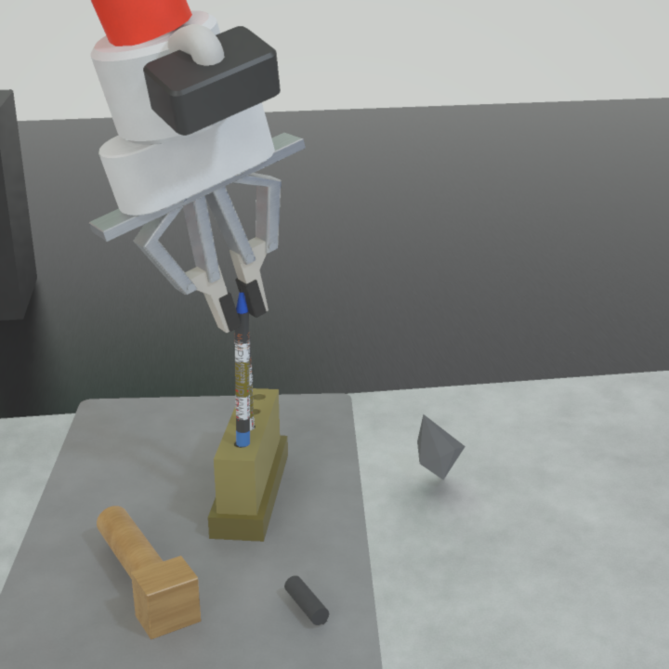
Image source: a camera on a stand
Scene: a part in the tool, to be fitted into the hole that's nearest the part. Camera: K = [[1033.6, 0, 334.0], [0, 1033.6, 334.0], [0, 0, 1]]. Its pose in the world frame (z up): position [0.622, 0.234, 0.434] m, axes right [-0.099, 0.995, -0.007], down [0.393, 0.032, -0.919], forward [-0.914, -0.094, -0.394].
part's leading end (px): (243, 444)
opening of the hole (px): (241, 443)
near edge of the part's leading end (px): (243, 447)
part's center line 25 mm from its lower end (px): (242, 406)
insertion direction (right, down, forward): [0.01, 0.92, 0.39]
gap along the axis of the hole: 0 mm
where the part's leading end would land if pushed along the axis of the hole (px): (243, 445)
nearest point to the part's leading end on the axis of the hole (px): (241, 443)
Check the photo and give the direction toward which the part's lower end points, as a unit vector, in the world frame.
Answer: [0.01, -0.03, -1.00]
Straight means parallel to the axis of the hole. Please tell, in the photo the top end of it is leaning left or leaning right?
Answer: right
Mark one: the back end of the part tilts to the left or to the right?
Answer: right
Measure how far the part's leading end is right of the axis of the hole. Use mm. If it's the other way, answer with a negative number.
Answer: +1
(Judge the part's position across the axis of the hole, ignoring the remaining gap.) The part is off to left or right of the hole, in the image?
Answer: Right
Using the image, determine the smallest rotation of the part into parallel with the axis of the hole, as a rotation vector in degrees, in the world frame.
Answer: [2, 0, 0]
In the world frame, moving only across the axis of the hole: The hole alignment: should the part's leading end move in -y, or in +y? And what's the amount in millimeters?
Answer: 1 mm -y
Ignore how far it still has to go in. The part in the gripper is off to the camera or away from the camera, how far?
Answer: To the camera, 2 mm.
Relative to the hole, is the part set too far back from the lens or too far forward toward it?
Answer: Too far forward toward the lens, 2 mm.
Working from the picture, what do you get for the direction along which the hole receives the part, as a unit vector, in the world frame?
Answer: [0.00, 0.00, -1.00]
